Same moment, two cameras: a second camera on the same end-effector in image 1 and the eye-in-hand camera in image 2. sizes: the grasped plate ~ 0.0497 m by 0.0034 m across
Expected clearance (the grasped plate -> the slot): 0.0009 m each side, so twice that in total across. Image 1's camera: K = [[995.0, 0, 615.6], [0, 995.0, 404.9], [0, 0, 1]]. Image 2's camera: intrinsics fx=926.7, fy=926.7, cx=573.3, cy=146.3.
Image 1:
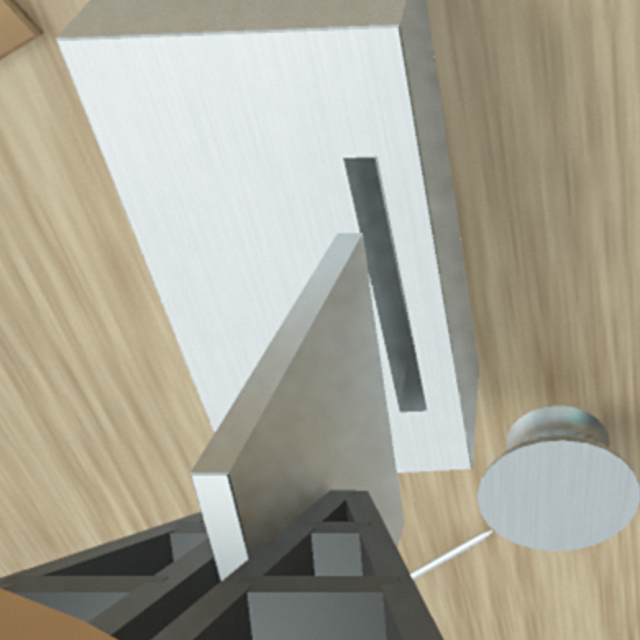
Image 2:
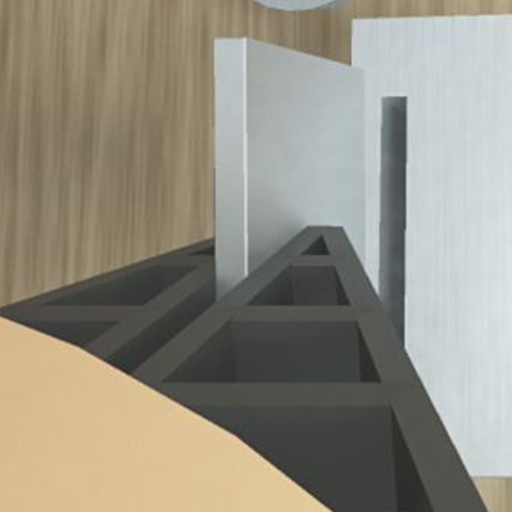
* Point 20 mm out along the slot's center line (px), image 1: (375, 376)
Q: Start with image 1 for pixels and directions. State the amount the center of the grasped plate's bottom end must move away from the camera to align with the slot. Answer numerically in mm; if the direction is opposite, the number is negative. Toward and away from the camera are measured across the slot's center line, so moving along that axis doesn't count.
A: 0
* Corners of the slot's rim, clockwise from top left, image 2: (381, 96), (407, 95), (404, 369), (377, 370)
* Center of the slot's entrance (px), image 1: (389, 297)
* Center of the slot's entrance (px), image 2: (392, 230)
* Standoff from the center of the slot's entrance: 23 mm
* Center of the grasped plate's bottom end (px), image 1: (374, 390)
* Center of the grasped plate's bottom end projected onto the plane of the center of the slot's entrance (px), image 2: (391, 231)
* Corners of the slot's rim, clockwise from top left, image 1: (342, 157), (377, 156), (427, 411), (399, 412)
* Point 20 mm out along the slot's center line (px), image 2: (362, 222)
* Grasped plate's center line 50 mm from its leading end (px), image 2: (246, 268)
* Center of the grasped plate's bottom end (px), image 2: (354, 222)
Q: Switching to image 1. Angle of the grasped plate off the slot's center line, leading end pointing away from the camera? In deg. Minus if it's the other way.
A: 9
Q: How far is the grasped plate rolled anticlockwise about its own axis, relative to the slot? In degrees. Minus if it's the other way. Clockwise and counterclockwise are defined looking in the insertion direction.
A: -1
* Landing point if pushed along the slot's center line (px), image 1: (391, 296)
